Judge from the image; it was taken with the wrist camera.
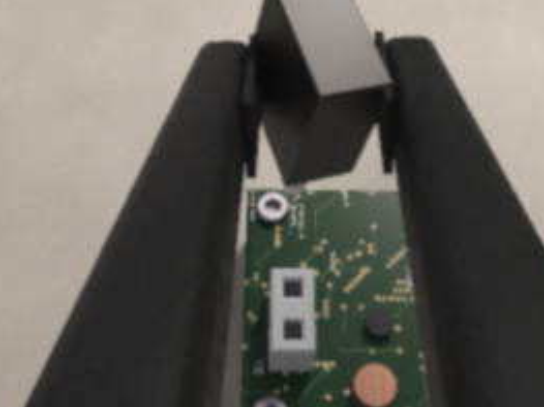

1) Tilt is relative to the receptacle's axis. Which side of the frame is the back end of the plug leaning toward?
Right
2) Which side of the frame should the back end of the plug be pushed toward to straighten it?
Left
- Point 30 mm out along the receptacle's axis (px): (301, 234)
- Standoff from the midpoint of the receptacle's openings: 58 mm
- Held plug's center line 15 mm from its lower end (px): (305, 98)
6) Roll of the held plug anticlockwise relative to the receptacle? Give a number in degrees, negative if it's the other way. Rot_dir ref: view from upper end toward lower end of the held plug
19.2
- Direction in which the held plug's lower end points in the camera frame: [-0.22, 0.61, 0.76]
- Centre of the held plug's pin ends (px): (282, 160)
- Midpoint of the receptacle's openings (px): (292, 308)
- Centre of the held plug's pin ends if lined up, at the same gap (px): (311, 140)
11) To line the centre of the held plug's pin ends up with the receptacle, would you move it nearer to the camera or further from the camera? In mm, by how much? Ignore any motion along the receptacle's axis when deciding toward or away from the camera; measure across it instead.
4 mm further
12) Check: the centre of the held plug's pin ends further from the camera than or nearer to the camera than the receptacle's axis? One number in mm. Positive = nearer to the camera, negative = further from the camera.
4
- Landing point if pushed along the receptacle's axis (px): (271, 325)
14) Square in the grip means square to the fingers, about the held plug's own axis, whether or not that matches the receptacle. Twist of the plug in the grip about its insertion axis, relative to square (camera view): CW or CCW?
CCW
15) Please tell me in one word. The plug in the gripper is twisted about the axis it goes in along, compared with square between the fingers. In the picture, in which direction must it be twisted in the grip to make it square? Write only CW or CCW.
CW
